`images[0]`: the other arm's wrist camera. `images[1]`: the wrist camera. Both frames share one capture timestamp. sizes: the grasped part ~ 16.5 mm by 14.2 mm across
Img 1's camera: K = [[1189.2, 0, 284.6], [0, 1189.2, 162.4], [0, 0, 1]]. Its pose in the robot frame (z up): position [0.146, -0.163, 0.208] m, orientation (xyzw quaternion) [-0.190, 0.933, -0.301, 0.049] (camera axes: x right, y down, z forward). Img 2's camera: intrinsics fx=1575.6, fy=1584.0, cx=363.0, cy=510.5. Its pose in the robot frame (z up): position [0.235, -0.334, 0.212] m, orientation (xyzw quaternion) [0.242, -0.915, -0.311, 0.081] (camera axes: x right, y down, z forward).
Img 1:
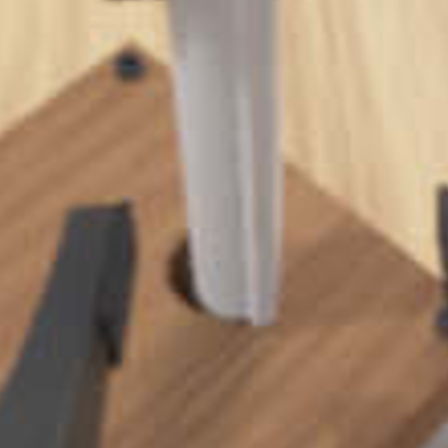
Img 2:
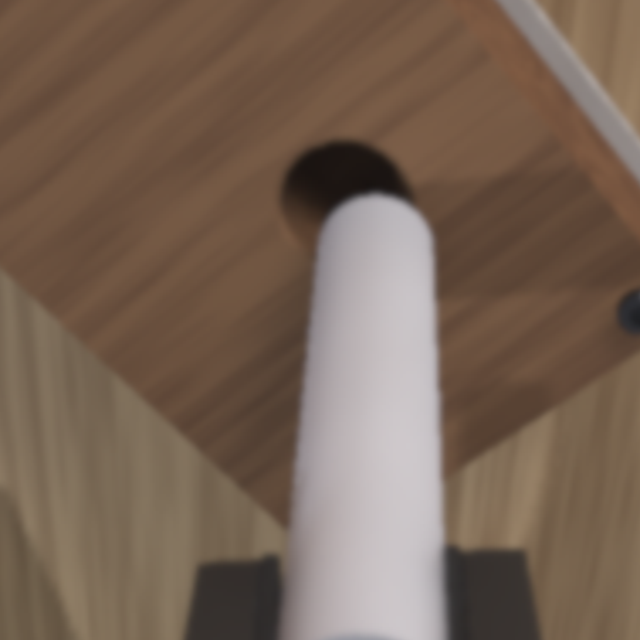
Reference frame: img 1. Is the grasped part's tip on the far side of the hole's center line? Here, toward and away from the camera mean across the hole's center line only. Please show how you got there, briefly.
Img 1: leading end at [238, 282], hole at [213, 268]
Img 2: leading end at [375, 249], hole at [343, 204]
Let g be the gap along the axis, d the offset away from img 1's camera, and s the offset to the right in img 1
s ≈ 4.3 mm
In img 1 it looks -2.5 mm out along the axis: 0.51 g + 0.86 d - 0.02 s = -2.5
In img 2 it looks 5.4 mm out along the axis: 0.45 g - 0.89 d + 0.03 s = 5.4
Solving: g = 2.8 mm, d = -4.5 mm
Answer: no
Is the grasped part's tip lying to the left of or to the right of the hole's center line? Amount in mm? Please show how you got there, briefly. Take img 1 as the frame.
Leading end at [238, 282], hole at [213, 268]
Gap along the axis ≈ 2.9 mm
Pushed straight in, it lands at [239, 290]
Its miss has a component of 25.1 px right
Scale that way ≈ 5.89 px/mm
Offset = 25.1 / 5.89 = 4.3 mm
Answer: right, 4.3 mm
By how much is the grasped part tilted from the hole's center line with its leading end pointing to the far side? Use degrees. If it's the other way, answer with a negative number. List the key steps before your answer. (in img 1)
If it were straight, the grasped part would be seen about 30° from end-on
It's seen about 33° from end-on
Its rear end leans 33 - 30 = 3° to the far side, so its leading end points to the near side
Answer: -3
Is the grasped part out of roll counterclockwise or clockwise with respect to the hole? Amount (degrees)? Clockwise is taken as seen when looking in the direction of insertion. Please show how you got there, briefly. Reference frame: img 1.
Across its leading end, its midline runs from [201, 300] to [275, 264]
Matched to the hole, that would run from [208, 308] to [267, 256]
So it's rolled about 16° clockwise
Answer: clockwise, 16°
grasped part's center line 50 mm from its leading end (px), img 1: [227, 77]
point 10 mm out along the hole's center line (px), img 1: [211, 237]
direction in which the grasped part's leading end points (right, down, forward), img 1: [0.00, 0.63, 0.78]
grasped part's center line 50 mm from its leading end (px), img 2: [368, 464]
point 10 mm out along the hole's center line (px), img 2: [342, 242]
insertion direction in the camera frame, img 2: [0.00, -0.61, 0.79]
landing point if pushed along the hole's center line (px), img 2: [375, 238]
